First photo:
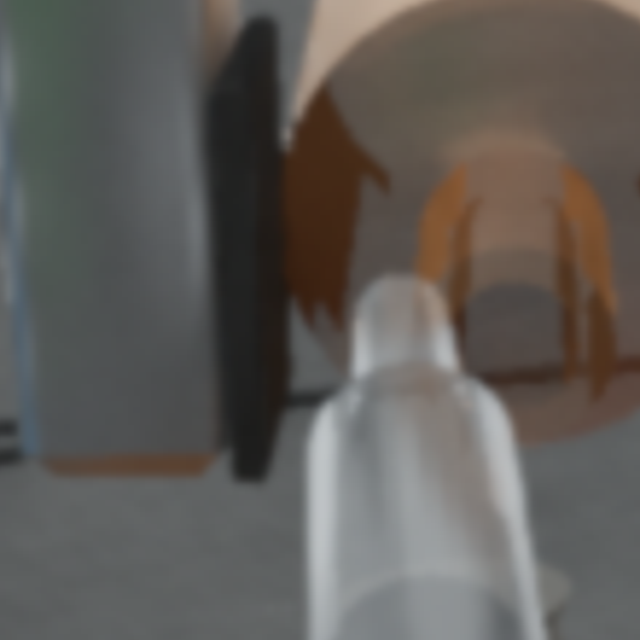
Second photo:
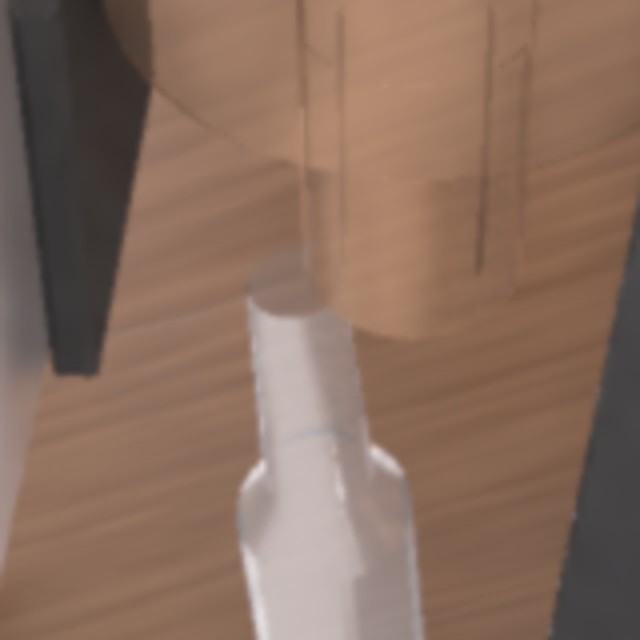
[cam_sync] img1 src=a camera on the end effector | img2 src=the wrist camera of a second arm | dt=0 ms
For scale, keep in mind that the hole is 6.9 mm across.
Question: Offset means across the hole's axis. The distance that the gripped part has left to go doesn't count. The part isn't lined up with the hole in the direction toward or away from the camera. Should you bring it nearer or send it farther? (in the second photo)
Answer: Farther
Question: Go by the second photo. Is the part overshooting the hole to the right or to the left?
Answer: left
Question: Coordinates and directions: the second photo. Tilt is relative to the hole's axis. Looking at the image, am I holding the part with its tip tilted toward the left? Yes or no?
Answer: Yes
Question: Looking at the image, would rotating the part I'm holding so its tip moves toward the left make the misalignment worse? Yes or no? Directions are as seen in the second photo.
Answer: Yes
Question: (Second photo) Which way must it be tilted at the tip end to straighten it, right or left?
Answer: right
